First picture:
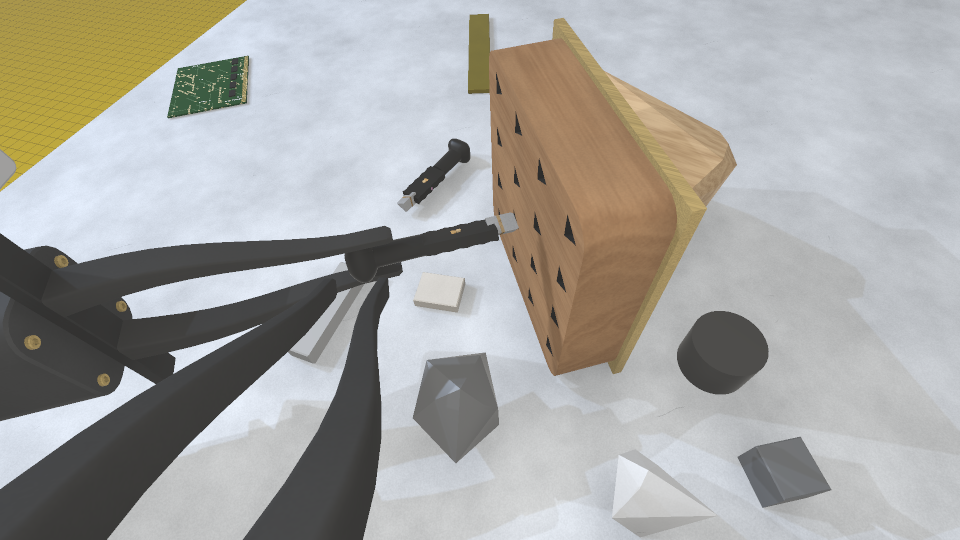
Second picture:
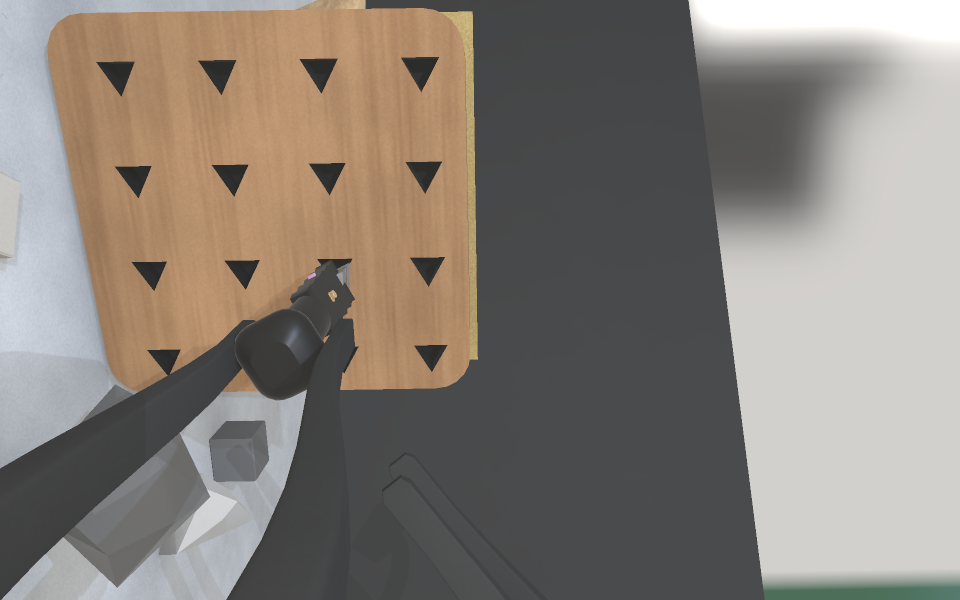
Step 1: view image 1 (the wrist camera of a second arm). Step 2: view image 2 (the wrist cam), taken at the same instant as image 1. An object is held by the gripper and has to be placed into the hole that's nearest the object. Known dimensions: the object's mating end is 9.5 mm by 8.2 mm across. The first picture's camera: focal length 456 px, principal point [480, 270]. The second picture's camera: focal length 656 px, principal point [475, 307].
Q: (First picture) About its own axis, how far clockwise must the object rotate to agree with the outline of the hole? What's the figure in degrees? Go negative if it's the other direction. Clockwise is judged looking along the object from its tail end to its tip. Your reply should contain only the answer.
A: 27

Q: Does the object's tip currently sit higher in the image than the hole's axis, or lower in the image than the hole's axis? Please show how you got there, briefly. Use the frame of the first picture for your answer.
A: Tip at [515, 223], hole at [536, 224]
Gap along the axis ≈ 9.7 mm
Pushed straight in, it lands at [536, 219]
Its miss has a component of 5.6 px up in the image
Scale that way ≈ 2.25 px/mm
Offset = 5.6 / 2.25 = 2.5 mm
Final answer: Higher

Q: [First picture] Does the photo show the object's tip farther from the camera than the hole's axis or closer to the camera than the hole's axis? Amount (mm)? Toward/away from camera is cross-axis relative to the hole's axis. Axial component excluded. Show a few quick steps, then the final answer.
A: The first picture: tip at [515, 223], hole at [536, 224]
The second picture: tip at [341, 275], hole at [335, 268]
Let g be the gap along the axis, d the offset away from the first picture's camera, and s the offset downward in the first picture
s ≈ -2.5 mm
In the first picture it looks 8.7 mm out along the axis: 0.97 g + 0.25 d = 8.7
In the second picture it looks 2.8 mm across the axis (right is positive): -1.0 d + 0.03 s = 2.8
Solving: g = 9.7 mm, d = -2.9 mm
Final answer: 2.9 mm closer

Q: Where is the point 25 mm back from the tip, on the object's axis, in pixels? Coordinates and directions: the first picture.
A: [460, 236]

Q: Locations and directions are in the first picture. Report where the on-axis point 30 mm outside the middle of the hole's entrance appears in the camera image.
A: [471, 239]

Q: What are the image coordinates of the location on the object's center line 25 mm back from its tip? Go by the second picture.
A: [325, 298]

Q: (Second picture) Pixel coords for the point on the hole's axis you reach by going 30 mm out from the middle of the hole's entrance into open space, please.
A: [315, 294]

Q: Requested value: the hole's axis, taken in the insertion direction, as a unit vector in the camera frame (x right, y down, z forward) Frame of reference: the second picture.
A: [-0.01, -0.30, 0.95]

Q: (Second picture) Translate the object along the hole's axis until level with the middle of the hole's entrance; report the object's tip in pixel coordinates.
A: [347, 268]
